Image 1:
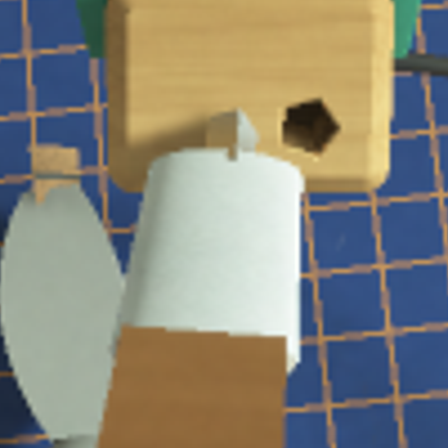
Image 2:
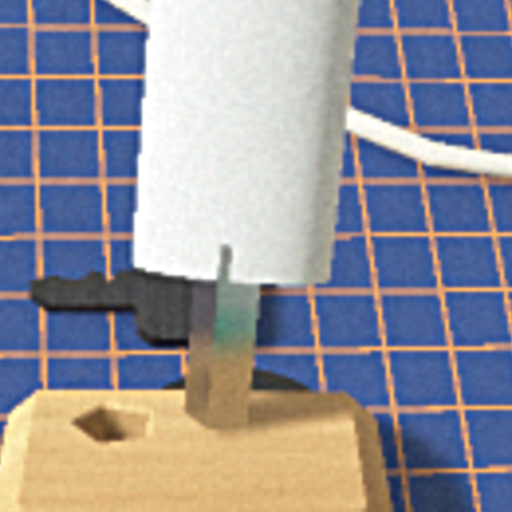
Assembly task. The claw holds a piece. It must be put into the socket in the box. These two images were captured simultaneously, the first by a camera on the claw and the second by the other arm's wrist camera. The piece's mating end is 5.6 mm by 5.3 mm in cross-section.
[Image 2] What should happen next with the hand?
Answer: Swing the piece's tail end 4 degrees left and 6 degrees toward the camera, pivoting on its tip. Twist it 3 degrees counterclockwise, as seen from its tail end. Shift the piece 8.6 mm left. Then guide it straight in.
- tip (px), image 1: (230, 131)
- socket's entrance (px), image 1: (308, 127)
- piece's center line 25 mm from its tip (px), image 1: (220, 216)
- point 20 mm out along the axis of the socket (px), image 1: (320, 174)
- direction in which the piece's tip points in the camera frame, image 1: [0.04, -0.39, 0.92]
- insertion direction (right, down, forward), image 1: [-0.03, -0.30, 0.95]
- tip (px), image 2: (218, 416)
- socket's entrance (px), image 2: (115, 422)
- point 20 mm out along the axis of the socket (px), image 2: (113, 198)
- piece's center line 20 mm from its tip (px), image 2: (239, 185)
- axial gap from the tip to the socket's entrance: 0.5 mm
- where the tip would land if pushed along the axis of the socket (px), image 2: (218, 421)
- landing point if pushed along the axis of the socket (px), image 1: (230, 130)
